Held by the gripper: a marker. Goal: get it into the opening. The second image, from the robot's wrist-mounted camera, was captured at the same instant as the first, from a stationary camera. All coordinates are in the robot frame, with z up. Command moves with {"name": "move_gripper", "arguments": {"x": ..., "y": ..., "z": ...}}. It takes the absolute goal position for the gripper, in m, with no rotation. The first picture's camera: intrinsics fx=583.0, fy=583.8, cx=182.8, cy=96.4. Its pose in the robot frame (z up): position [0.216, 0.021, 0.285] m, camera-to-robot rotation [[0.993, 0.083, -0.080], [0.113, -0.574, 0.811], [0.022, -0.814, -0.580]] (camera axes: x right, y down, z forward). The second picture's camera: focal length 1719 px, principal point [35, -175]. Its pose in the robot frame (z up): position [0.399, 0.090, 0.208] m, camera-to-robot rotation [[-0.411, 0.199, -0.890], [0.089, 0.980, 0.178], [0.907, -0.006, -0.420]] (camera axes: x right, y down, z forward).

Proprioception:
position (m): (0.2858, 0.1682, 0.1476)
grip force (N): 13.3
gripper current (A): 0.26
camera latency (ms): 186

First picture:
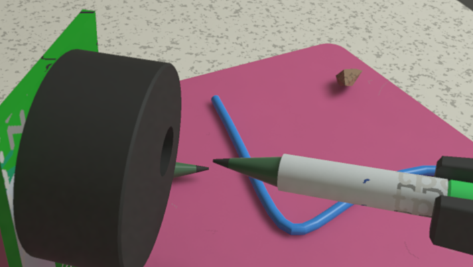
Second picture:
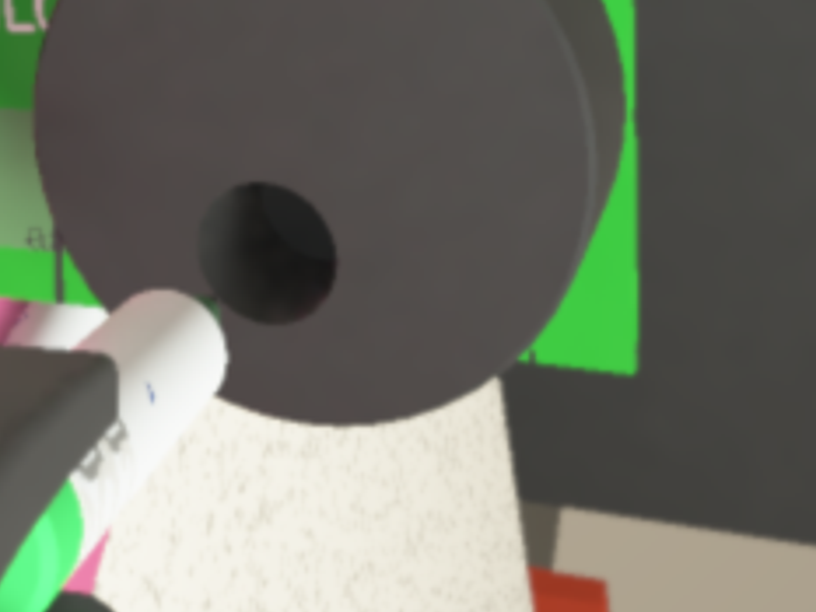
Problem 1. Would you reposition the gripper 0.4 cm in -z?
{"name": "move_gripper", "arguments": {"x": 0.2858, "y": 0.1682, "z": 0.1436}}
